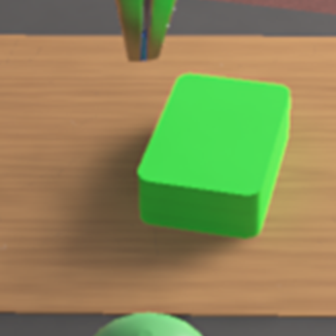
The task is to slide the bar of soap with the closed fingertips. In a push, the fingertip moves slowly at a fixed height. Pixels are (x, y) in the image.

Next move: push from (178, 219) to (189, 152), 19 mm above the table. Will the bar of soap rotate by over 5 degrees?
Yes.
